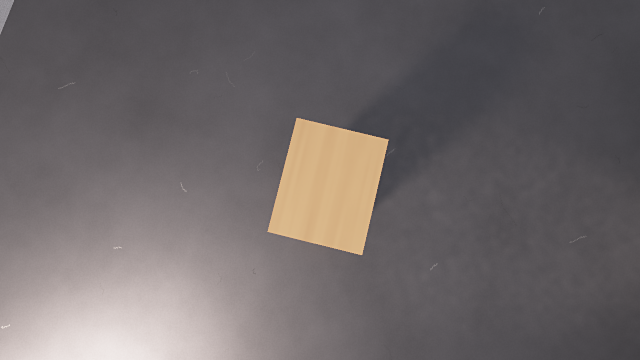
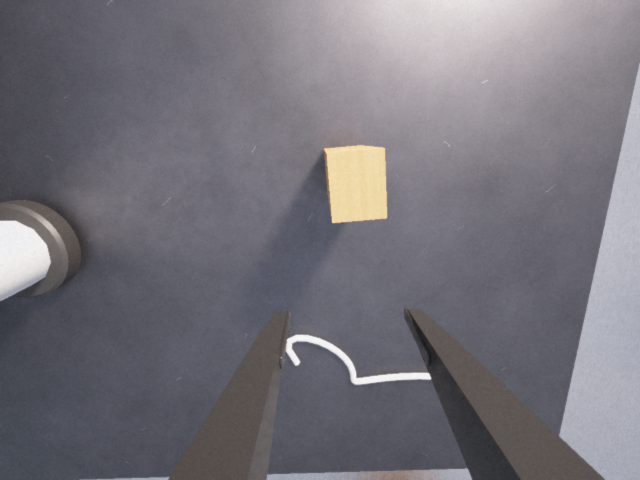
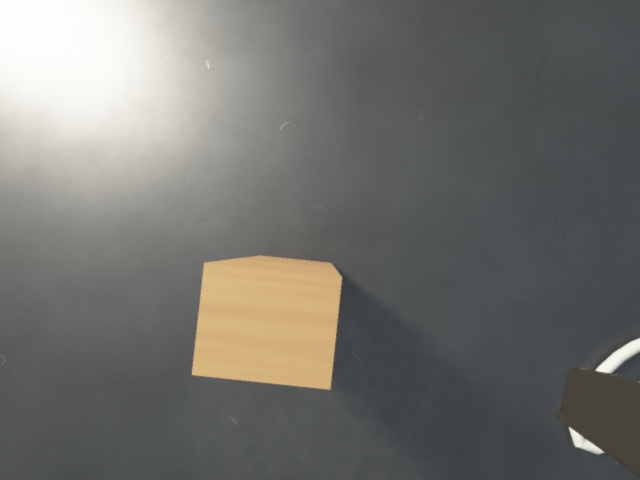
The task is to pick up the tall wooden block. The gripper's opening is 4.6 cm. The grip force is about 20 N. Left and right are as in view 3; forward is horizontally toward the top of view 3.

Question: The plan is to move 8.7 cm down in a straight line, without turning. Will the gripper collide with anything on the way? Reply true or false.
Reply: false
